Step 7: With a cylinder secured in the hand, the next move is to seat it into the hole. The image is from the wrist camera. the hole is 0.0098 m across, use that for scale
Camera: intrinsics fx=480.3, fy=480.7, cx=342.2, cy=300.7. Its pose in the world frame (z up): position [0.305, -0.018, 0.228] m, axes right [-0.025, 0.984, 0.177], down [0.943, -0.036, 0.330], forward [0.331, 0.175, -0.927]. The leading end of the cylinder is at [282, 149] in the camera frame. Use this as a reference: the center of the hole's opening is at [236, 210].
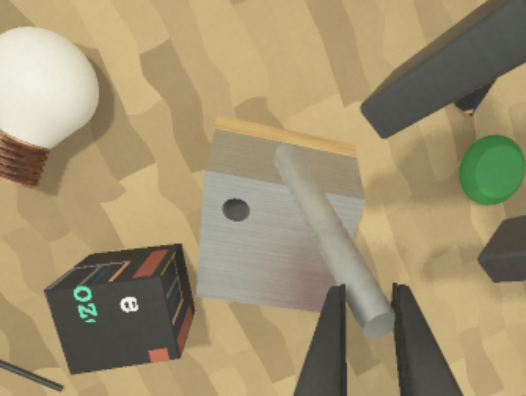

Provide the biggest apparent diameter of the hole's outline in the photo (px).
28

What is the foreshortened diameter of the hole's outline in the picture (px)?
23

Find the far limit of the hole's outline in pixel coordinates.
[235, 221]

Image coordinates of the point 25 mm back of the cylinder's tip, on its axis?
[307, 194]

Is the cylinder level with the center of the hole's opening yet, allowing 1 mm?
Yes

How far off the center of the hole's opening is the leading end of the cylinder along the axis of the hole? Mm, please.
0.8 mm

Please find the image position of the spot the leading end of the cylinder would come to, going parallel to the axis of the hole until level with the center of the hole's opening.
[282, 148]

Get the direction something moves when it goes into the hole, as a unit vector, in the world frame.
[-0.42, 0.07, -0.90]

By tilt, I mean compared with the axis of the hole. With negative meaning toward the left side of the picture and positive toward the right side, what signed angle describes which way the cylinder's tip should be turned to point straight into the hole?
+18°

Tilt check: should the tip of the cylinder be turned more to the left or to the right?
right

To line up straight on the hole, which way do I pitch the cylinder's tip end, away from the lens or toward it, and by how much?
Away from the lens, 2°

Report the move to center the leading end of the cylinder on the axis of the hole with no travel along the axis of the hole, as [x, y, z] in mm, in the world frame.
[21.6, -16.2, -11.4]

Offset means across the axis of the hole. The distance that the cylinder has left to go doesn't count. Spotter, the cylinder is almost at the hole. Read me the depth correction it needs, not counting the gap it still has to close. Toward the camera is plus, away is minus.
-26.0 mm

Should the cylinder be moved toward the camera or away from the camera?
away from the camera

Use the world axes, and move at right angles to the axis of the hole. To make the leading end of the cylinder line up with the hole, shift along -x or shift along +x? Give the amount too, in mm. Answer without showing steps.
21.6 mm +x
